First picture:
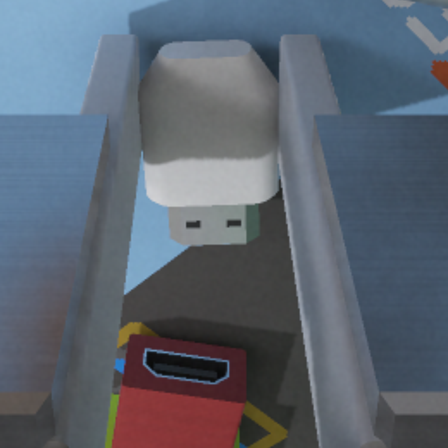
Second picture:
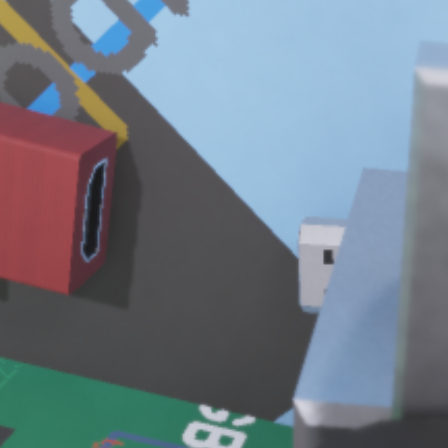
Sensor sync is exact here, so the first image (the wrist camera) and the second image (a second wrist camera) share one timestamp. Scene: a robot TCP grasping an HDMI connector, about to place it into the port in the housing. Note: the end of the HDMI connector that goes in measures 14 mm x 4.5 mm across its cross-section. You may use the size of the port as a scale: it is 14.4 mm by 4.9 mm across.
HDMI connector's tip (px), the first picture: (214, 236)
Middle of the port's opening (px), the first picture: (186, 367)
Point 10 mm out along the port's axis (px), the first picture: (194, 326)
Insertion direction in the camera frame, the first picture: [-0.16, 0.85, 0.50]
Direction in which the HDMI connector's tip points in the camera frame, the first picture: [0.04, 0.88, 0.48]
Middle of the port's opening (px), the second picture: (93, 213)
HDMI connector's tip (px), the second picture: (301, 267)
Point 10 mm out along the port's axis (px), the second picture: (163, 231)
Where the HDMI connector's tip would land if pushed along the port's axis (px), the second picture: (93, 213)
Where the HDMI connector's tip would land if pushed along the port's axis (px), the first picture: (186, 367)

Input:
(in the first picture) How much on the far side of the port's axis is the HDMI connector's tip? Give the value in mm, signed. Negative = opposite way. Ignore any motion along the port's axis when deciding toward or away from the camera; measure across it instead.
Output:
0.0

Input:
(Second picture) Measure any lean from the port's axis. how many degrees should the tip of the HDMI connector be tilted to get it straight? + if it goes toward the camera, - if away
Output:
+4.6°

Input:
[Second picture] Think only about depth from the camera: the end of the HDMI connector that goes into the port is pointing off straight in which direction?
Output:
Away from the camera
